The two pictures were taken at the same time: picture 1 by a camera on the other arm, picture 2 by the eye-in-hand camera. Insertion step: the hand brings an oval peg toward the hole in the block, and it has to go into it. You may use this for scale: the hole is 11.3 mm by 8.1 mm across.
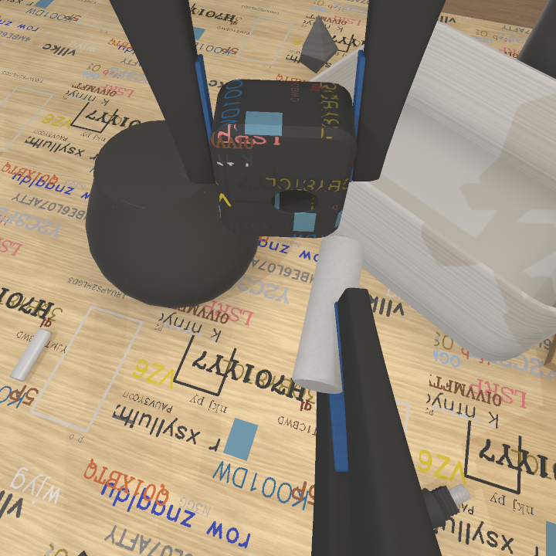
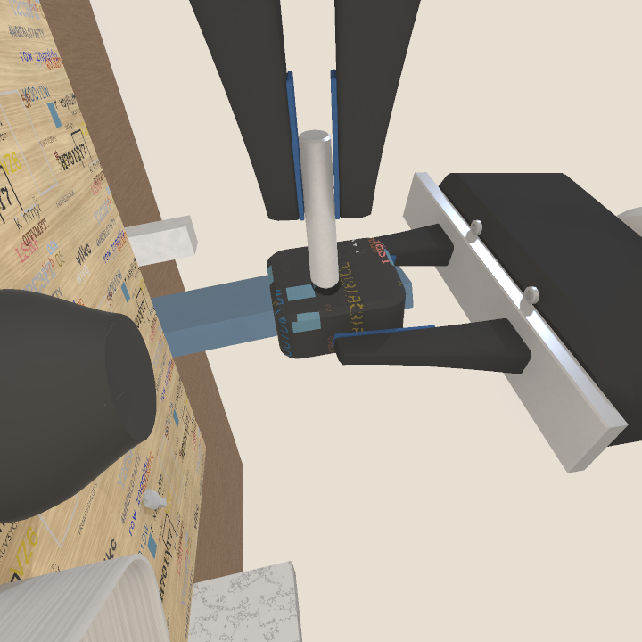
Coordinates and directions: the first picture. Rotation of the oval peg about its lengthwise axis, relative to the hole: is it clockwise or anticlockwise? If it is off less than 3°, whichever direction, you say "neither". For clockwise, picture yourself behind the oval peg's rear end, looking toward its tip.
neither
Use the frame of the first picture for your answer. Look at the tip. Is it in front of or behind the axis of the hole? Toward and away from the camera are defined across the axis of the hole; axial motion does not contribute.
behind
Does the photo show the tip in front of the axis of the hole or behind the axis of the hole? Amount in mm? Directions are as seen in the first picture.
3.0 mm behind
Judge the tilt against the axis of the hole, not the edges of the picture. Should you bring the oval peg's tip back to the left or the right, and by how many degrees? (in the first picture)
The left, 11°
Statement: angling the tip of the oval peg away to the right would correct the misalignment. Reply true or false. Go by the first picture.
false
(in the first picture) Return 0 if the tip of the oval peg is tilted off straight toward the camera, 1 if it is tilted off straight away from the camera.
1
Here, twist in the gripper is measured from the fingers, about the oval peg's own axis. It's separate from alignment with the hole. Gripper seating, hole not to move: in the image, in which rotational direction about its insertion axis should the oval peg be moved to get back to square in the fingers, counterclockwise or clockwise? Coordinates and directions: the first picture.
Clockwise
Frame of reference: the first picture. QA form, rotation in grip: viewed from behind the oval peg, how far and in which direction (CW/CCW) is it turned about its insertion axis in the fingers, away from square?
10° CCW
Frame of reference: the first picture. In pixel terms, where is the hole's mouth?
(294, 202)
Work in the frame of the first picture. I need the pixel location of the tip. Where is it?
(343, 243)
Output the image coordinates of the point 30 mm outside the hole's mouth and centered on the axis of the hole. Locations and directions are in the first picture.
(293, 316)
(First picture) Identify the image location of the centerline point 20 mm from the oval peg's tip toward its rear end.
(329, 320)
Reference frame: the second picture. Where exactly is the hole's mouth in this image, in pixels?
(325, 281)
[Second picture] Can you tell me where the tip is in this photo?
(324, 279)
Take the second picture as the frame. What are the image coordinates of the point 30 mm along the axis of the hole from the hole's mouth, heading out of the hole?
(319, 183)
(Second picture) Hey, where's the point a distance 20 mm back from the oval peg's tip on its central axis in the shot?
(318, 200)
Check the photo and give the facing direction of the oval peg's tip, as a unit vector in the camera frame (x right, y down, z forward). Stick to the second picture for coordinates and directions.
[0.07, 0.83, 0.55]
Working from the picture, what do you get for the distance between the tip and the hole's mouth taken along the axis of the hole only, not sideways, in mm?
10.5
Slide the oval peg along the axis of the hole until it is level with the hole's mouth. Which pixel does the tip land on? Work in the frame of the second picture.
(326, 310)
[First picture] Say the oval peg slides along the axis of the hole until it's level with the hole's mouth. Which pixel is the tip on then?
(340, 208)
